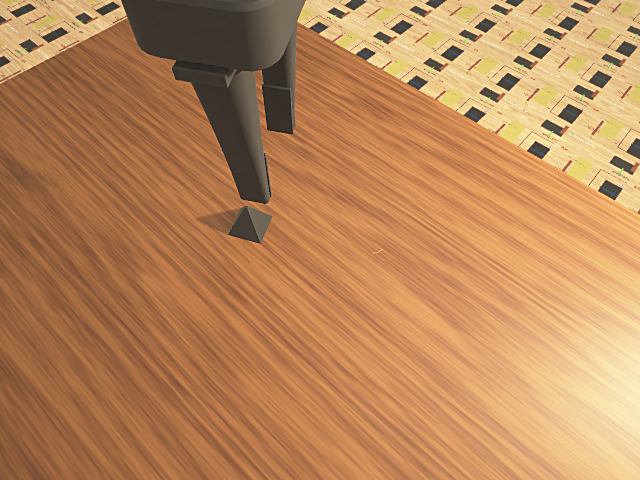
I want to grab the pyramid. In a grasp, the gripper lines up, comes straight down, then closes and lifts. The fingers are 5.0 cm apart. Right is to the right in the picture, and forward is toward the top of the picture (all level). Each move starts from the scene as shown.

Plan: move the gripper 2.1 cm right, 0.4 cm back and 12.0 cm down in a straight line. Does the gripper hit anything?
Yes

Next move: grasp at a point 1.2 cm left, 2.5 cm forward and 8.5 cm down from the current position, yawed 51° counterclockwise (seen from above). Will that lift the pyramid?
No.
